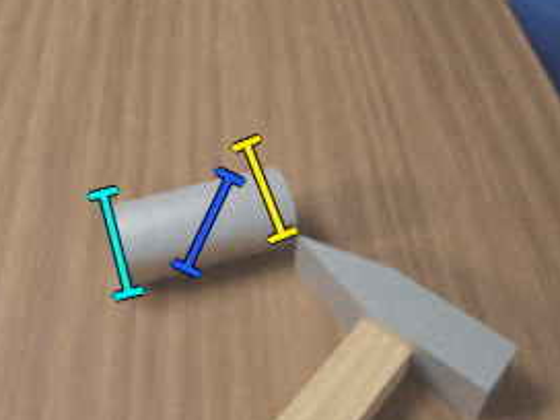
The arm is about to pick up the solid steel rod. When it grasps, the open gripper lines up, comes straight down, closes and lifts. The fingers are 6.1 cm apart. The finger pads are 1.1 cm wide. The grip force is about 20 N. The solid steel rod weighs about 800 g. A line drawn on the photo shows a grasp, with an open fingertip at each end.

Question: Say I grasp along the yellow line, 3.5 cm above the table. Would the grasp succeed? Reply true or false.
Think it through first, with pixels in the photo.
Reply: Open fingertips: [246, 143] and [282, 235]
Way in: clear.
The fingers overlap it by 0.5 cm from their tips.
They meet a corner or a slope.
That's too steep for friction to hold.
Answer: false
